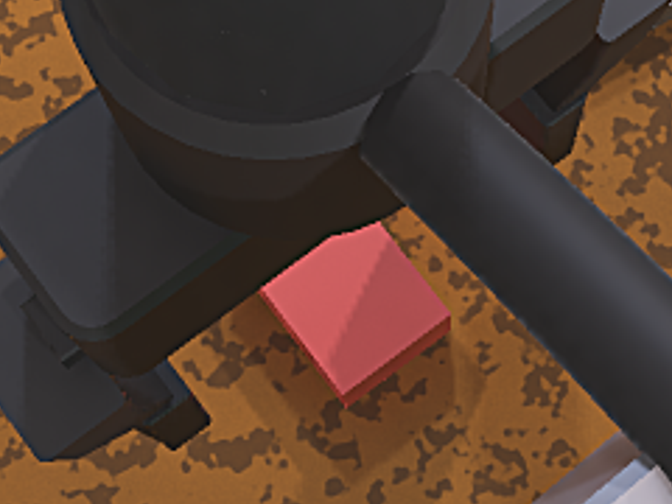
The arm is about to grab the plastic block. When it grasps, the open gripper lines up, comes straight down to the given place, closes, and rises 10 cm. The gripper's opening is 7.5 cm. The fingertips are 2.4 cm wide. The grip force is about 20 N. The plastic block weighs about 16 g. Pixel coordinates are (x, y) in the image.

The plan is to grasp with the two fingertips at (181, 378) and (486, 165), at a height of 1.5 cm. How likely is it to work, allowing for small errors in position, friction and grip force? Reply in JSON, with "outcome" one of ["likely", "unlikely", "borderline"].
{"outcome": "borderline"}
